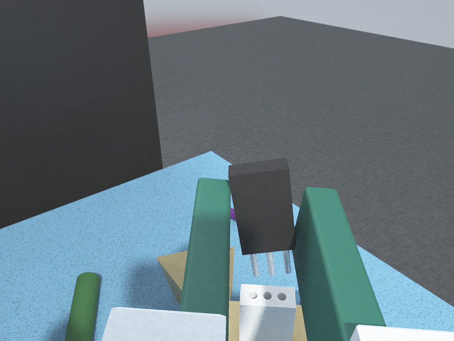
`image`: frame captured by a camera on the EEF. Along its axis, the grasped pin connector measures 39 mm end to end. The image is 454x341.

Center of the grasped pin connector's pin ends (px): (272, 273)
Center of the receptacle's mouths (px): (267, 295)
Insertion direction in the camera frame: [0.01, 0.85, 0.52]
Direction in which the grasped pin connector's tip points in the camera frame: [0.16, 0.87, 0.47]
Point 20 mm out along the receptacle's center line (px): (270, 253)

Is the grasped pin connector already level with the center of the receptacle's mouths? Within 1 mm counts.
No
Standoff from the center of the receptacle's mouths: 16.2 mm
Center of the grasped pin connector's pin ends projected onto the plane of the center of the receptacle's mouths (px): (269, 307)
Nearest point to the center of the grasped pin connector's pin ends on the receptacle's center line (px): (269, 262)

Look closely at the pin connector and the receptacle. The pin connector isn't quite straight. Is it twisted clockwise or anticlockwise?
anticlockwise

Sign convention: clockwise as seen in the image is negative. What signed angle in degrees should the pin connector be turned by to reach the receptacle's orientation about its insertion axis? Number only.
-4

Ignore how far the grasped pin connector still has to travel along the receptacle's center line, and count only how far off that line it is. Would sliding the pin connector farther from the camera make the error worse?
No

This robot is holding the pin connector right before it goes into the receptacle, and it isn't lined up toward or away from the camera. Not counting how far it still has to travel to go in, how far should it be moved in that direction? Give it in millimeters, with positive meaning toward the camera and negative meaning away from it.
-4.7 mm

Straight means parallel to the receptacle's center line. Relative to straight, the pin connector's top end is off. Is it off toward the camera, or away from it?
away

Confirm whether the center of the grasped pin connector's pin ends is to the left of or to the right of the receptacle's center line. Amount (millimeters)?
Right, 1.0 mm

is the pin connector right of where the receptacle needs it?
yes

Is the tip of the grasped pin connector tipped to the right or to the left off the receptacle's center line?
Right
